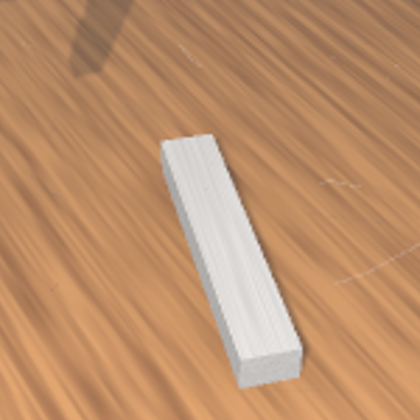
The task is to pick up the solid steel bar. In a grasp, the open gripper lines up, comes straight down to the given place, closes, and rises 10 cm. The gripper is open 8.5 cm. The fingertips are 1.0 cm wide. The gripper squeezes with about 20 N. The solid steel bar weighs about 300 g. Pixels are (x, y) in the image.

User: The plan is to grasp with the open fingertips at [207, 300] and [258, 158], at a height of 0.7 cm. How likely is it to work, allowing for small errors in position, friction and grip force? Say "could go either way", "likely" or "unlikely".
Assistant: unlikely
